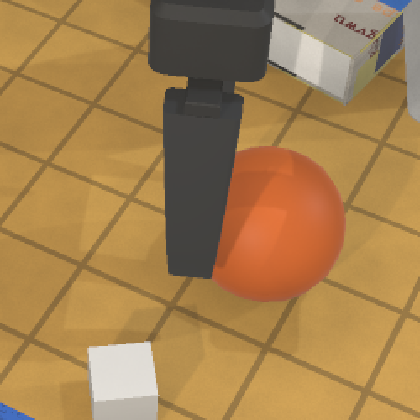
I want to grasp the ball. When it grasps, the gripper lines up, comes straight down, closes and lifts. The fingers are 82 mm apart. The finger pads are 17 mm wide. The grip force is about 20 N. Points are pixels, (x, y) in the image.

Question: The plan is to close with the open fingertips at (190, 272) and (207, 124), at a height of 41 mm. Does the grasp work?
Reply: No
